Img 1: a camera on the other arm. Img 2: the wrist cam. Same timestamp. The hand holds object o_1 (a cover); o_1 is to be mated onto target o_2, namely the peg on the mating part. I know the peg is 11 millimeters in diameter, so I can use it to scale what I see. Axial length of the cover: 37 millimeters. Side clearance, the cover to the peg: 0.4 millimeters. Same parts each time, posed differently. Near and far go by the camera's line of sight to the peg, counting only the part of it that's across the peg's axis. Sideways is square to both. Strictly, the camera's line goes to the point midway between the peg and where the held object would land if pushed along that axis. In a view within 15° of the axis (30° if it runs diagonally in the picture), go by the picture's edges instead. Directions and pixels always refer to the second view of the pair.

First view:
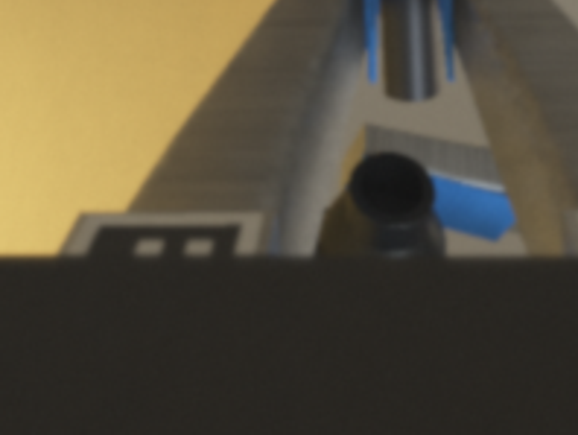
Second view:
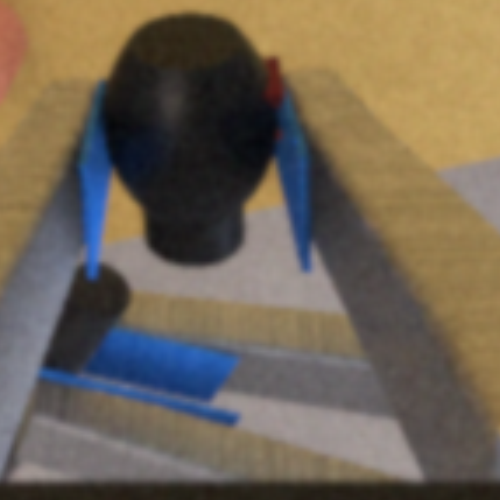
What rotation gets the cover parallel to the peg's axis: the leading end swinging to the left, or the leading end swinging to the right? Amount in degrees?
left, 29 deg

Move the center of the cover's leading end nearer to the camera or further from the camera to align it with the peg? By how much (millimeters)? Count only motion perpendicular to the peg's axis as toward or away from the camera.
nearer, 8.2 mm

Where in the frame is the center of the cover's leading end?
(194, 234)

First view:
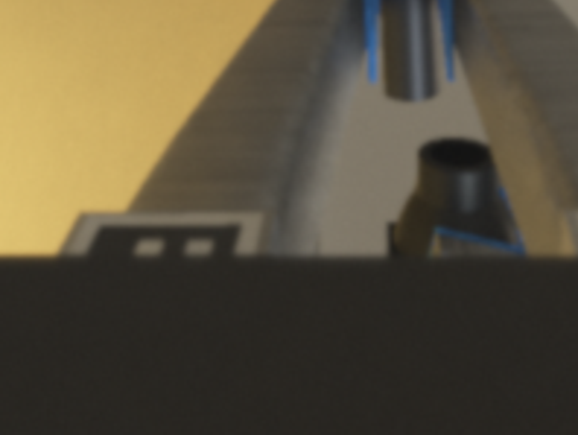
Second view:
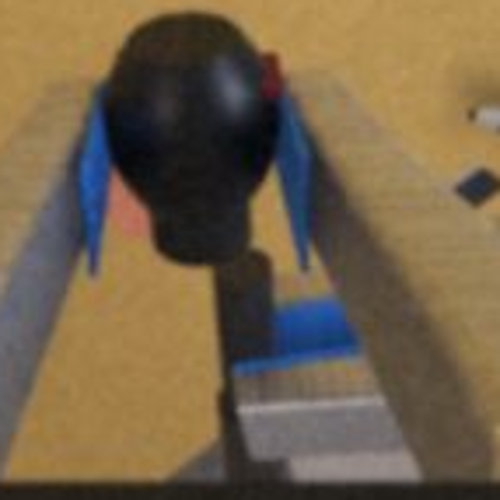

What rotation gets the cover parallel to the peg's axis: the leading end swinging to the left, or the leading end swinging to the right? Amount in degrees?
0 deg

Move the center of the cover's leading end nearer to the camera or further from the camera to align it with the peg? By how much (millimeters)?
further, 9.1 mm

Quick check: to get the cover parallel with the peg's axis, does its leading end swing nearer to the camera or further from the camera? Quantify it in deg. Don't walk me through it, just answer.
further, 2 deg

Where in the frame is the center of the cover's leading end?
(201, 234)

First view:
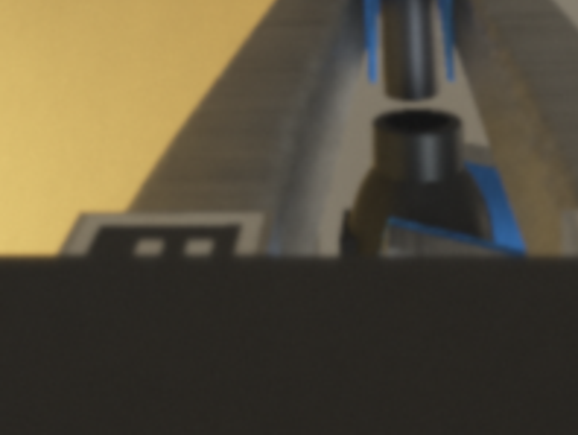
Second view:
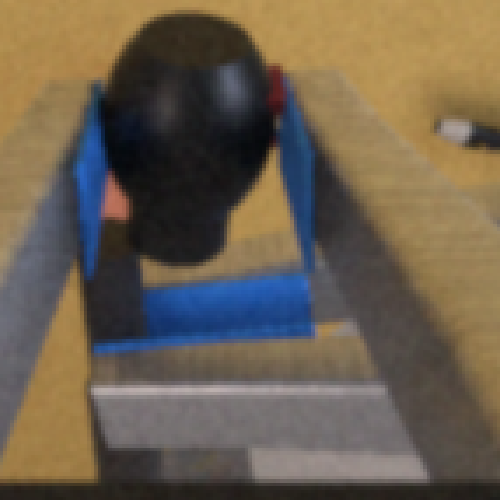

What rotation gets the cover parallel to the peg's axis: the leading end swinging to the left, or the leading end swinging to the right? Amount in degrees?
right, 7 deg

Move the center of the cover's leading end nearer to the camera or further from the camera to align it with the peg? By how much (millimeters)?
further, 1.5 mm

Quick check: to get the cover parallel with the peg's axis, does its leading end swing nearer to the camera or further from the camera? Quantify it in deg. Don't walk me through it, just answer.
0 deg

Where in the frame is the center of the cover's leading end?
(176, 234)

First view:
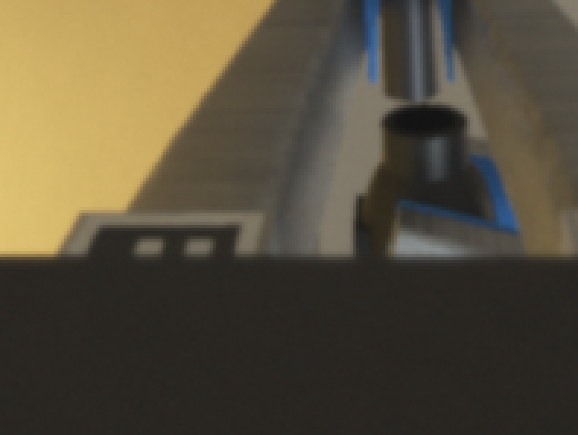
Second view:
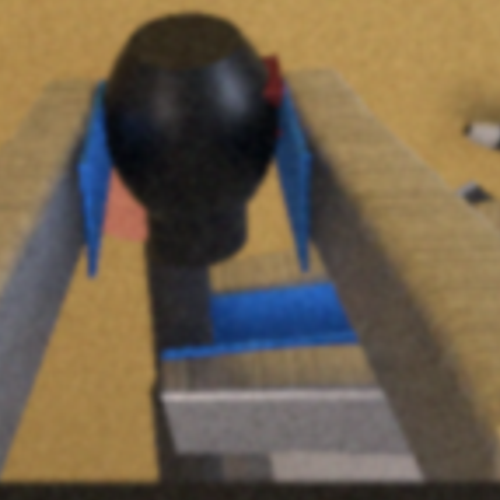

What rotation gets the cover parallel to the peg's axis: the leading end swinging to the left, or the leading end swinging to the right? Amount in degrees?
left, 1 deg

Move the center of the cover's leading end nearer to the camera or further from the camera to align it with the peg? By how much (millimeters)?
further, 2.3 mm

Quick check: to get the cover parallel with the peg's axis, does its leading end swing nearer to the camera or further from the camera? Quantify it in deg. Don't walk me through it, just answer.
0 deg

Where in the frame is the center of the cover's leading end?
(197, 234)

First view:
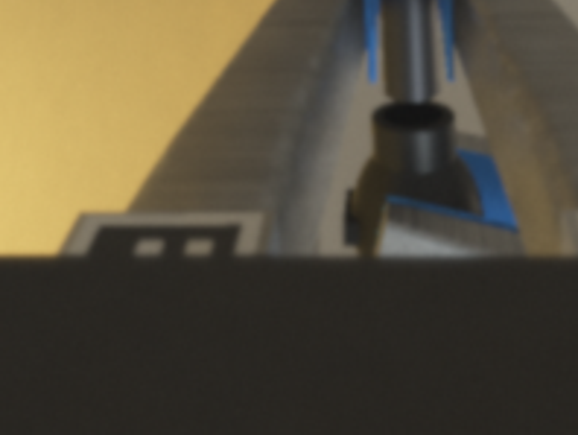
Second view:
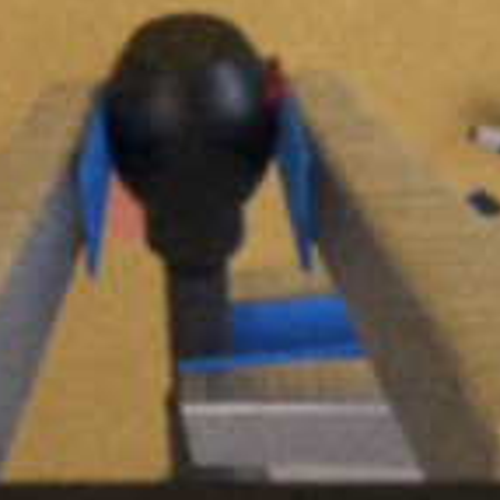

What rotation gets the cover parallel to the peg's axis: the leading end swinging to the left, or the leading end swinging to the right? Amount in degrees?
0 deg

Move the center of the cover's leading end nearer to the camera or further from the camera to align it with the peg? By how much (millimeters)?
0.0 mm

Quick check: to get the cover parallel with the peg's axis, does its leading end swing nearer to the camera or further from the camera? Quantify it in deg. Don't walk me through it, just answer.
0 deg

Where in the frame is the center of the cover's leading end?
(194, 234)
